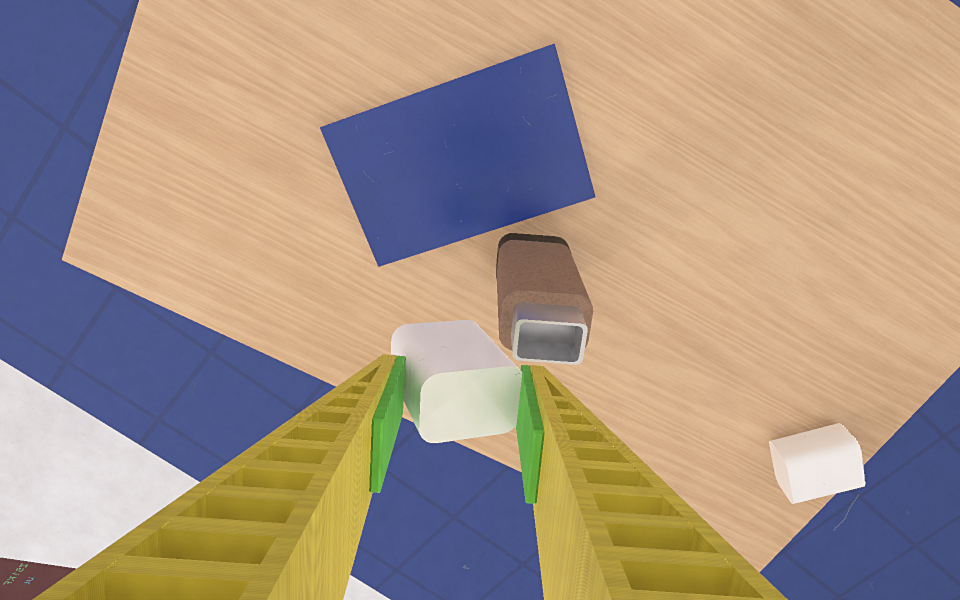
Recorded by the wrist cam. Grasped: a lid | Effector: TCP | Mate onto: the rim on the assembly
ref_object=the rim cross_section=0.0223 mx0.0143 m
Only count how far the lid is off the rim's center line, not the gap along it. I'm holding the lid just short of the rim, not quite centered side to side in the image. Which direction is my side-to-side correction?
Rightward.
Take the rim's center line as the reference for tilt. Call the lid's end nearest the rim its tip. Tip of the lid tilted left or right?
Left
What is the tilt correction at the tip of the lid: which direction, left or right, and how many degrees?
Right, 21°
